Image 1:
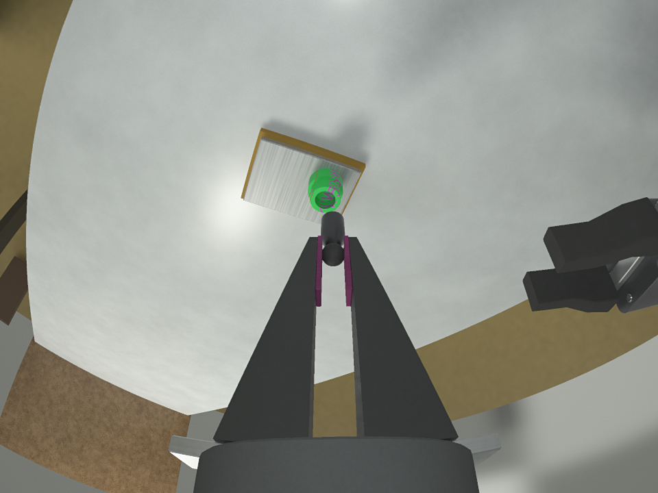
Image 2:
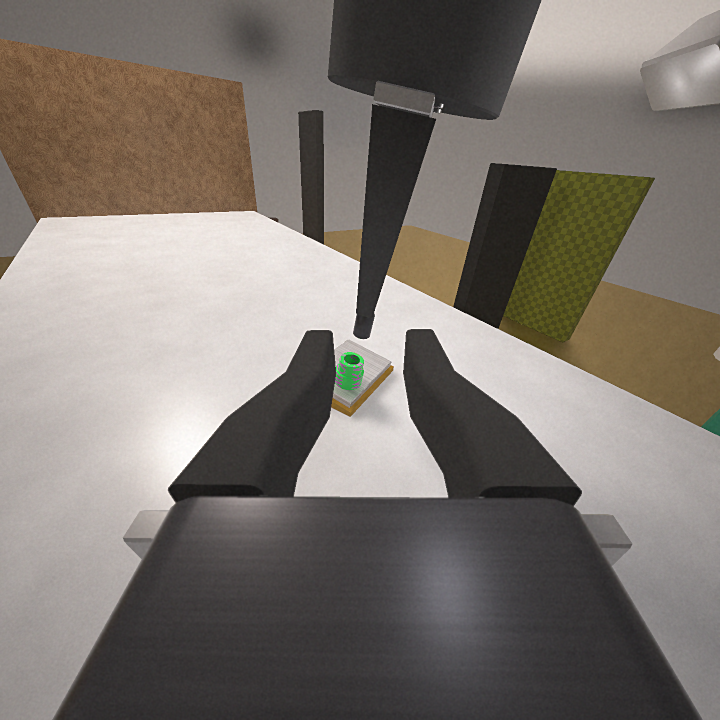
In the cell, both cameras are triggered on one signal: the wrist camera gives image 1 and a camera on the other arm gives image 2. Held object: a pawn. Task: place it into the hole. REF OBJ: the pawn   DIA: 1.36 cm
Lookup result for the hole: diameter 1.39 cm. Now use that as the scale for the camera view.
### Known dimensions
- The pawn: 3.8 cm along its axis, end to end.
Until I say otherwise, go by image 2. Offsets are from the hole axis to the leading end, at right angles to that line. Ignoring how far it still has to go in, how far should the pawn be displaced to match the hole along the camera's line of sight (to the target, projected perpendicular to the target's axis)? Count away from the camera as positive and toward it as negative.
+4.9 mm

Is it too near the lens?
Yes

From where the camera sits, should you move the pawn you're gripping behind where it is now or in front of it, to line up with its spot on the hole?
Behind

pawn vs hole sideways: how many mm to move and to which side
3.1 mm, left
